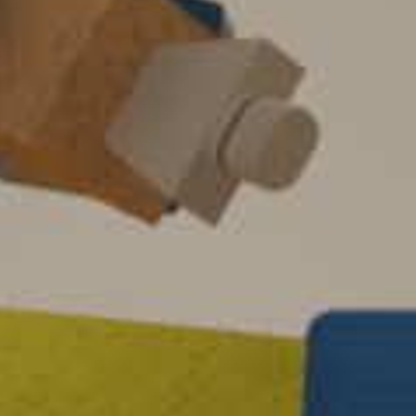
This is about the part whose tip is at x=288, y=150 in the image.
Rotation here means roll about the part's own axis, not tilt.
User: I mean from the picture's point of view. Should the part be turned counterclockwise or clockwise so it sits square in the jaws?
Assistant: counterclockwise
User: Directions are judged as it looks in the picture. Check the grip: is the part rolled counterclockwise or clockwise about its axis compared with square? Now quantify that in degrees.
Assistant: clockwise, 20 deg
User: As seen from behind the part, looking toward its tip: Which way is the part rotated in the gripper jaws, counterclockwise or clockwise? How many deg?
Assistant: counterclockwise, 20 deg
